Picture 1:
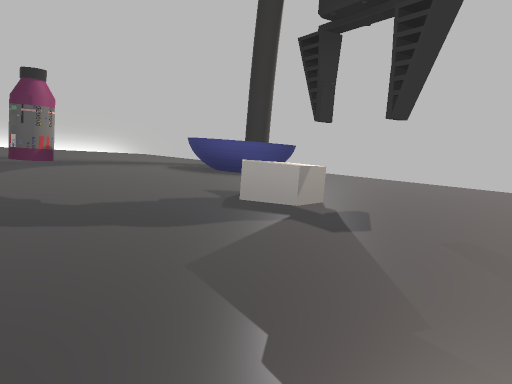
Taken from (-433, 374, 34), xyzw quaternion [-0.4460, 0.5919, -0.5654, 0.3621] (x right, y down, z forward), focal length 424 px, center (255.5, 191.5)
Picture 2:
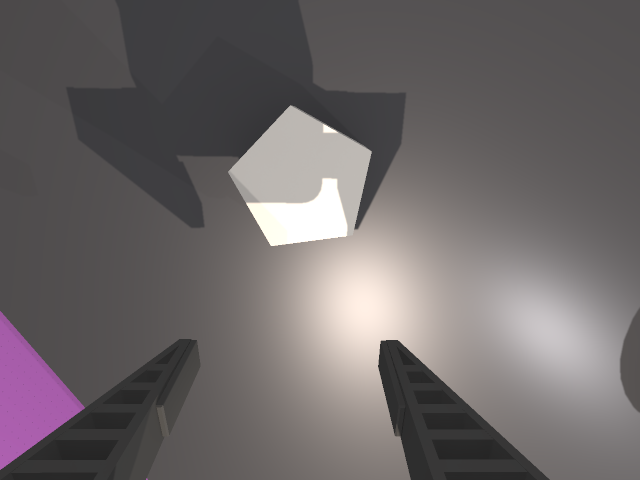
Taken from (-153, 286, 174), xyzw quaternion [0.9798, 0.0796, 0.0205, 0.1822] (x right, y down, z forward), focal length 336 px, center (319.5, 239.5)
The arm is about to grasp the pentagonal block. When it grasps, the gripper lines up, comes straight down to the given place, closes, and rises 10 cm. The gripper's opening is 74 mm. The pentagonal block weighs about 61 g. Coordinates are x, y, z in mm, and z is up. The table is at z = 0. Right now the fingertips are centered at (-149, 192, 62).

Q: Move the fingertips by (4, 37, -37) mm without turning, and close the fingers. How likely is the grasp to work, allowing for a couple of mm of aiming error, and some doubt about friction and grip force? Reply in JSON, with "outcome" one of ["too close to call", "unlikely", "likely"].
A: {"outcome": "too close to call"}
